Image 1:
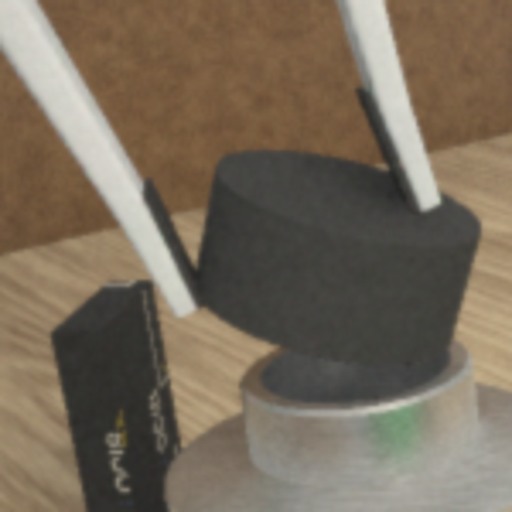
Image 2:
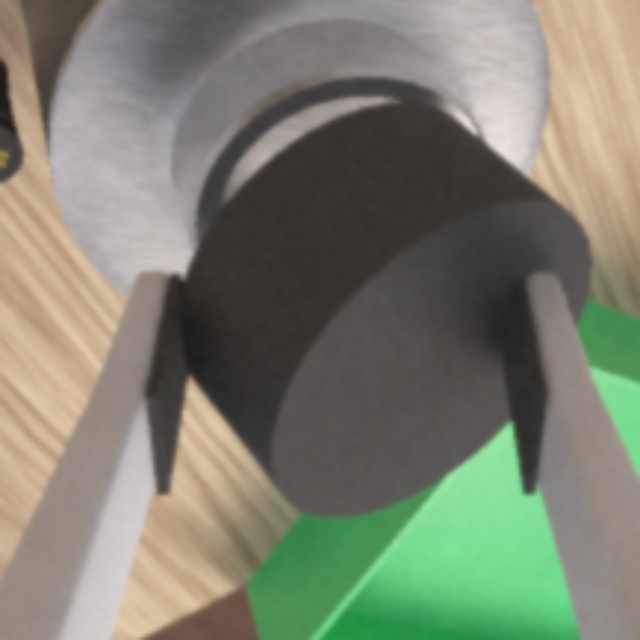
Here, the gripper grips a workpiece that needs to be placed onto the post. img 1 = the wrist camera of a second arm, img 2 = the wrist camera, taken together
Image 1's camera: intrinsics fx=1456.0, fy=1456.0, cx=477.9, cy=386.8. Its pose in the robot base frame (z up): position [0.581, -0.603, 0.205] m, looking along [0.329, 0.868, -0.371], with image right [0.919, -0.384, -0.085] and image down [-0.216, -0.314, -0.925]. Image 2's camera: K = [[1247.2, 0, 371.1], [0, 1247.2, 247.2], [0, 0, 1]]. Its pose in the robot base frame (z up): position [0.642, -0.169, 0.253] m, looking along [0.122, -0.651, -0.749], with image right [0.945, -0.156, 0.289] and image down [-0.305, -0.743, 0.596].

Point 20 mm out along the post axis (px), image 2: [379, 281]
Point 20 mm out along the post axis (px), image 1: [345, 282]
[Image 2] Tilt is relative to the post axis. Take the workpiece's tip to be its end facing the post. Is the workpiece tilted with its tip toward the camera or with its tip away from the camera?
It's tilted 11° with its tip toward the camera.
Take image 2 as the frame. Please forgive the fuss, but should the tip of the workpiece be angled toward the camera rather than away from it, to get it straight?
No
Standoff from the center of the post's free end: 14.4 mm
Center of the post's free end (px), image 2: [345, 209]
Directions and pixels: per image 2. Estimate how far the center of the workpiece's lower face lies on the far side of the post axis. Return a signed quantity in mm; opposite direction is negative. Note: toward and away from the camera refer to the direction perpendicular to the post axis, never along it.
-2.6
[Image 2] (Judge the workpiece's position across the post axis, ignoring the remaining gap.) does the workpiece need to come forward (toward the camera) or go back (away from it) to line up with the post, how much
back, 2.6 mm
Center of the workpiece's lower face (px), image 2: [337, 261]
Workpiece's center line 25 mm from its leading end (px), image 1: [348, 204]
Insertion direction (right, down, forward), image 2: [-0.29, -0.60, 0.75]
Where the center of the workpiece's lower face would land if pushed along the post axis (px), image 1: [332, 368]
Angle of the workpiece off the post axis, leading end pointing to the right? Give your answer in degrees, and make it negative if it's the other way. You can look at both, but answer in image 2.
-16
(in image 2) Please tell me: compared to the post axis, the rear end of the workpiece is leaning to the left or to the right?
Right
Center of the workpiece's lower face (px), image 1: [324, 309]
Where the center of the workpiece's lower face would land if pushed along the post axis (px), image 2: [314, 210]
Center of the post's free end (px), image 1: [355, 365]
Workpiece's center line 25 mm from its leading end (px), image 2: [432, 358]
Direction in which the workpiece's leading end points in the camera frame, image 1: [-0.25, 0.89, 0.37]
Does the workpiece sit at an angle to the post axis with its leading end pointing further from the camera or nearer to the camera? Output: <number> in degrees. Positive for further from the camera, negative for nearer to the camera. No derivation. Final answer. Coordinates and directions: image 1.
3
